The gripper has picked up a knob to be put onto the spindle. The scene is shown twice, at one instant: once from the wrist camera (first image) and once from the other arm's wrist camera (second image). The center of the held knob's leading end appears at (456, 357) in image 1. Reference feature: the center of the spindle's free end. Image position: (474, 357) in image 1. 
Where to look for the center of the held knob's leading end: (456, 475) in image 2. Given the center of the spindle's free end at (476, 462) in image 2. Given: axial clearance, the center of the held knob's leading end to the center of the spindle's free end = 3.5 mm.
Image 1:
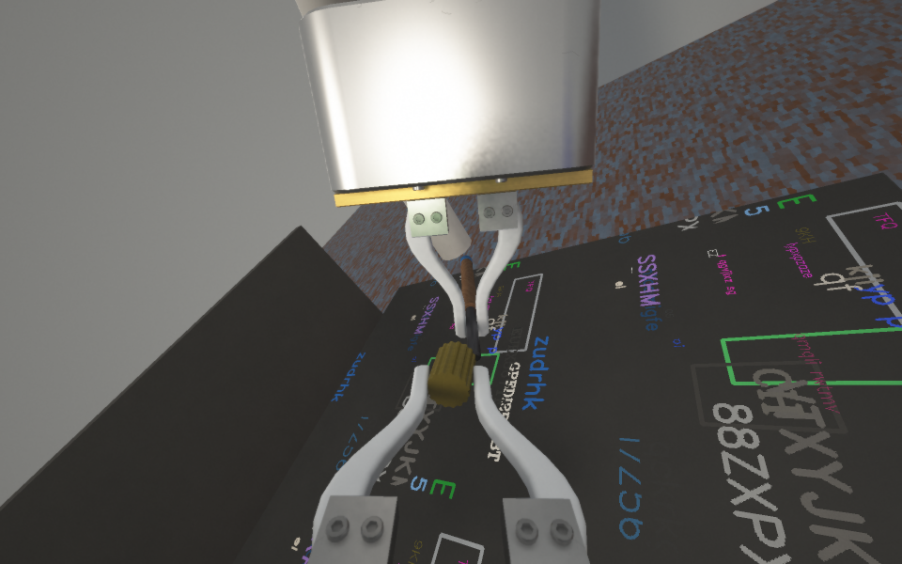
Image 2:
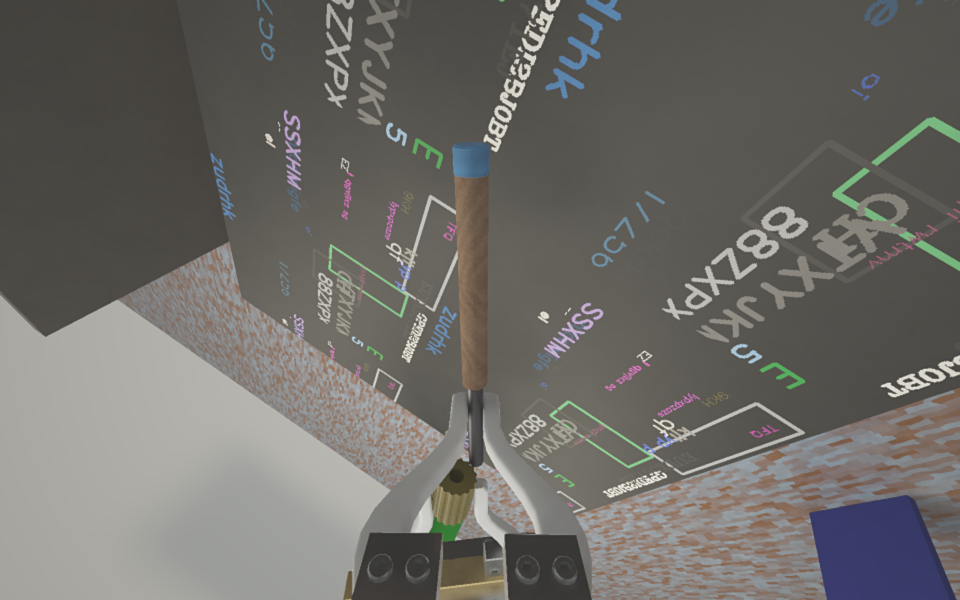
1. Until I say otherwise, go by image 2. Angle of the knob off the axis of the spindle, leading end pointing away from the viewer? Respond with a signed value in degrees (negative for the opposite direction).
0
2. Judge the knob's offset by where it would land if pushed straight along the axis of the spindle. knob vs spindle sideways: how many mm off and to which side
7.9 mm, left
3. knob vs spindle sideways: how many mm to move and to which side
7.9 mm, right
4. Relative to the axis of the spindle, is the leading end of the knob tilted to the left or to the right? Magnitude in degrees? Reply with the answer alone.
Right, 10°
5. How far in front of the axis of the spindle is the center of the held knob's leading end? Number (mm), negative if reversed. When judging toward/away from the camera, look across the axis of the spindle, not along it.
+2.9
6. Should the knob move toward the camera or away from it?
away
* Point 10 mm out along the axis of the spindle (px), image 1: (476, 373)
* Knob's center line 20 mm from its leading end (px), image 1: (447, 390)
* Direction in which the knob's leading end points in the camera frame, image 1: [0.17, -0.41, 0.90]
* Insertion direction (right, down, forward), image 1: [0.01, -0.42, 0.91]
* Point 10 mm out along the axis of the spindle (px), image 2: (476, 478)
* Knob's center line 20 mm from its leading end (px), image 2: (450, 505)
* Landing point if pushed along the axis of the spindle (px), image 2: (456, 470)
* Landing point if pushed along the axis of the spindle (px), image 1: (456, 352)
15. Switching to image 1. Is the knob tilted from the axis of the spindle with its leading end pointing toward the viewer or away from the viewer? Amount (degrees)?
Away, 1°
